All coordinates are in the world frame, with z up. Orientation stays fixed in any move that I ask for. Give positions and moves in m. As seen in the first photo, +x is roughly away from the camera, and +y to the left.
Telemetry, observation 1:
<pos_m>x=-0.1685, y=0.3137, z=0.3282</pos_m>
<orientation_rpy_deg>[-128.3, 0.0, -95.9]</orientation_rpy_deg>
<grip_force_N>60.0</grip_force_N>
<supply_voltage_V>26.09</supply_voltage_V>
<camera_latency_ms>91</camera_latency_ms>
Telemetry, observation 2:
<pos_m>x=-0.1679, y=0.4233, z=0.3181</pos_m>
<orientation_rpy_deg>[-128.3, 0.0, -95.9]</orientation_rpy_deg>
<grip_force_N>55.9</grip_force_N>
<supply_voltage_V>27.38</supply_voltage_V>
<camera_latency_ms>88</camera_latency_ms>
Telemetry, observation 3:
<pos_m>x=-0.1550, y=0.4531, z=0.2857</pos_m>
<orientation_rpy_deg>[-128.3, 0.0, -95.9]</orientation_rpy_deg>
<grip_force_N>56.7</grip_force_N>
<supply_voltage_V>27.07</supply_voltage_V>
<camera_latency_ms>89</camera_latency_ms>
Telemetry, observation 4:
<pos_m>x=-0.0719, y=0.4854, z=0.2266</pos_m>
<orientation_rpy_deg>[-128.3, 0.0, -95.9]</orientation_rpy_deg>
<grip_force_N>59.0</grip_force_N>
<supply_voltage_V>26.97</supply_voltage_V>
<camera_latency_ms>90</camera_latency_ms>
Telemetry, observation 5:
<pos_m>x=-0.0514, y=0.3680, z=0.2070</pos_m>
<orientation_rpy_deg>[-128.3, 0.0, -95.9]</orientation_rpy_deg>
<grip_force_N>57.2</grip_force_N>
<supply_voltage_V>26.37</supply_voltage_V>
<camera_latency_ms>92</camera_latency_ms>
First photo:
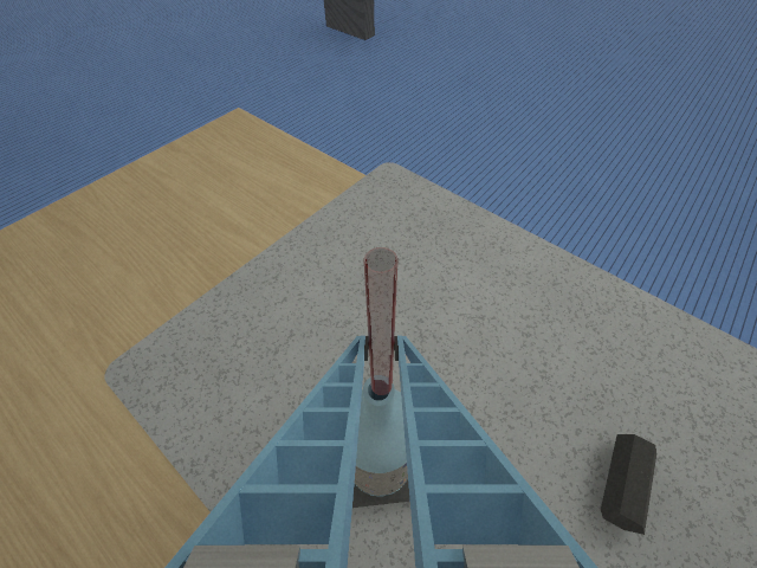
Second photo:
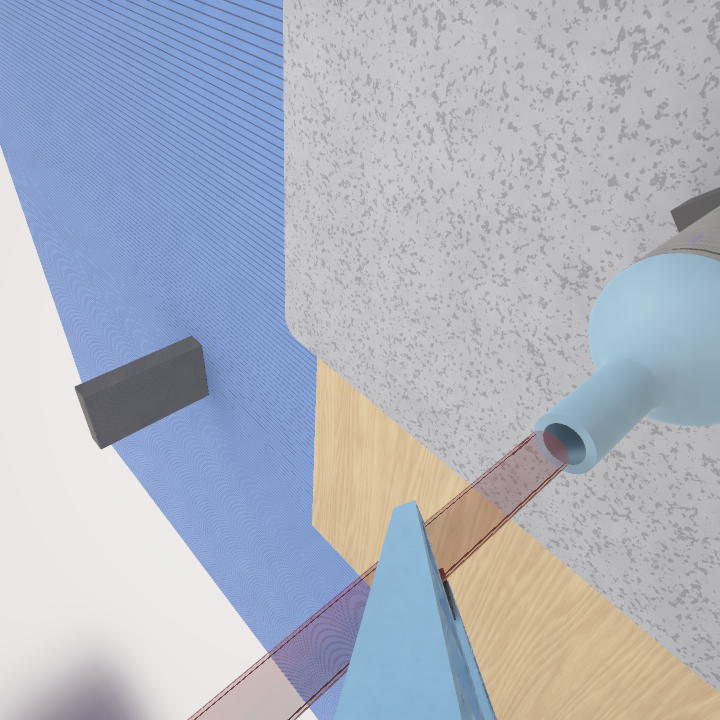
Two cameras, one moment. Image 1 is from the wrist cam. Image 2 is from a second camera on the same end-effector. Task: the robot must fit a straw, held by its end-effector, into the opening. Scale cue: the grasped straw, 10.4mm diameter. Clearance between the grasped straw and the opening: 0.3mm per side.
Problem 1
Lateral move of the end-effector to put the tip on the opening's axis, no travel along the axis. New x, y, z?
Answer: x=-0.0514, y=0.3695, z=0.2070
